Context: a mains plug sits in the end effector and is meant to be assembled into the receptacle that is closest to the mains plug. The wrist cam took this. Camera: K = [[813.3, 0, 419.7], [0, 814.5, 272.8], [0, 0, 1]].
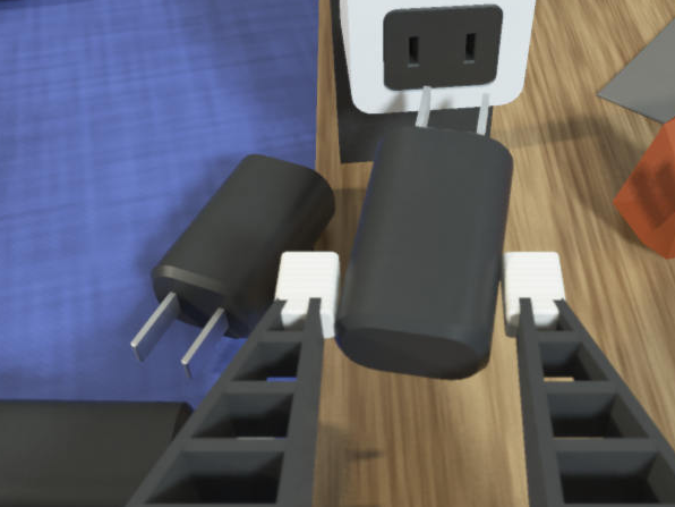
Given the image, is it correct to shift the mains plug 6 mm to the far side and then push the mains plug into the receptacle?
No. That move goes the wrong way. Tilt the mains plug's tail end 19 deg right and 5 deg to the near side, pivoting on its tip. Move the mains plug 6 mm to the near side. Then guide it straight in.
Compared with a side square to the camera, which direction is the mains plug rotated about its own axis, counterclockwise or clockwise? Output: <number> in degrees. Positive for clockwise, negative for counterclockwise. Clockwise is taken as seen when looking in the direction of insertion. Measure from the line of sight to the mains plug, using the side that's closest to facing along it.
-5
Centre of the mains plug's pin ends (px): (456, 99)
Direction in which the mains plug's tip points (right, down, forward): [0.16, -0.83, 0.53]
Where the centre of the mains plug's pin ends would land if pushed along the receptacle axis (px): (448, 70)
